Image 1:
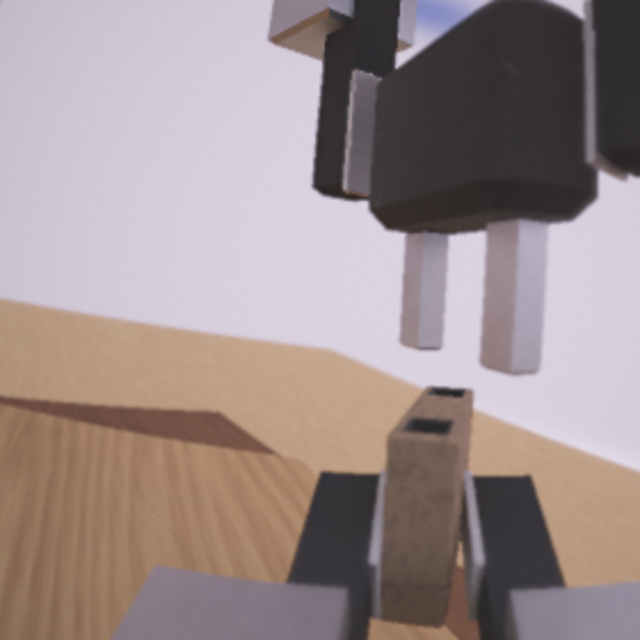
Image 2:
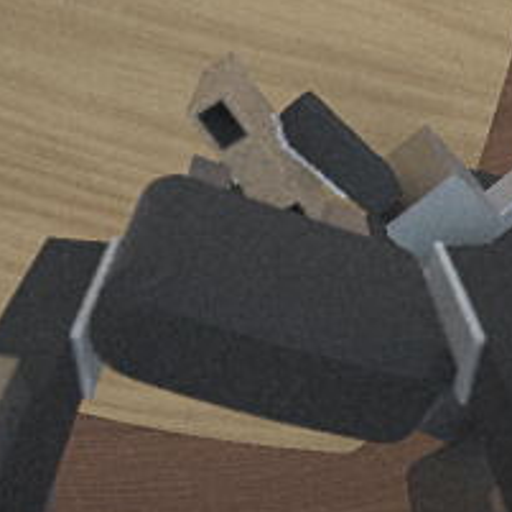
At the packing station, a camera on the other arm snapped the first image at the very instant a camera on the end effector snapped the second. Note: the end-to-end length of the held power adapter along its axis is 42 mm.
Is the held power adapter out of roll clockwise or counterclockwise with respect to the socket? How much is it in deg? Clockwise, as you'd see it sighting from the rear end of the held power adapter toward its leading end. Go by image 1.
Counterclockwise, 35°
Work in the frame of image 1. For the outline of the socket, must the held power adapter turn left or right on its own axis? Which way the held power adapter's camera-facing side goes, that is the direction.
Left
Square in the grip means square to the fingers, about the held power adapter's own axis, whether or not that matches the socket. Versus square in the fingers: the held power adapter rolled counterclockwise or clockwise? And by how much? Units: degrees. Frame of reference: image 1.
Clockwise, 20°
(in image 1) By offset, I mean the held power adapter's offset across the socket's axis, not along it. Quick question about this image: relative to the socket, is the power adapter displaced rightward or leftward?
It's displaced rightward.
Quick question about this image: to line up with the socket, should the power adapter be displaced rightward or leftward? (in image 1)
It should be displaced leftward.
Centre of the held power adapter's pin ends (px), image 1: (458, 358)
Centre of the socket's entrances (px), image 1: (439, 406)
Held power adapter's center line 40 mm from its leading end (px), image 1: (472, 58)
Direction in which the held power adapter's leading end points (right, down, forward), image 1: [-0.06, 1.00, -0.02]
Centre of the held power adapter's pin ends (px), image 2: (275, 194)
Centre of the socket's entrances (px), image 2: (260, 177)
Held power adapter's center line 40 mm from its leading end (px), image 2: (277, 372)
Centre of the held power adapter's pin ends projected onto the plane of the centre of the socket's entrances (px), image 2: (275, 175)
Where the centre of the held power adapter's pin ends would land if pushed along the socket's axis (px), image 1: (455, 409)
